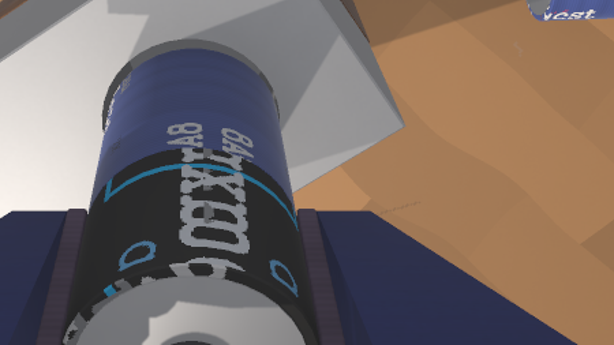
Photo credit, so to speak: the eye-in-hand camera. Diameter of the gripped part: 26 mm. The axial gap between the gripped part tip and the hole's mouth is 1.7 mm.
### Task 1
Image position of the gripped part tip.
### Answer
(193, 125)

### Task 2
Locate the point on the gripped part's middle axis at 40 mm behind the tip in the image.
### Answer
(191, 305)

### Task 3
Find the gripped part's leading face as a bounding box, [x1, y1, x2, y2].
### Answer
[107, 47, 277, 198]

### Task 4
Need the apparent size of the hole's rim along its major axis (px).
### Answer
178 px

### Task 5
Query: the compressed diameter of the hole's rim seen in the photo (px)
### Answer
160 px

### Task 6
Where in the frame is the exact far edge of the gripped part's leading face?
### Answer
(187, 198)

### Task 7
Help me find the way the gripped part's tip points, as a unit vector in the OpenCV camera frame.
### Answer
[-0.03, -0.34, 0.94]

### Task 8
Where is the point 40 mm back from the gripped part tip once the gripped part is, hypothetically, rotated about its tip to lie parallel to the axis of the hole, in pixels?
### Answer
(180, 292)

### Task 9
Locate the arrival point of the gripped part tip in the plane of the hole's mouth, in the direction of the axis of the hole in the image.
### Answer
(193, 120)

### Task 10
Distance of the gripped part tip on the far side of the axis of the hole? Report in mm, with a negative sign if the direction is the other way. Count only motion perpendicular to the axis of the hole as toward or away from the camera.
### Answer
-0.3

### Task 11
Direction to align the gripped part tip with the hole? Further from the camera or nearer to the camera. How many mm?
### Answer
Further, 0.3 mm

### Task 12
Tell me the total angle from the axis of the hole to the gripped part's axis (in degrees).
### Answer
2.9°
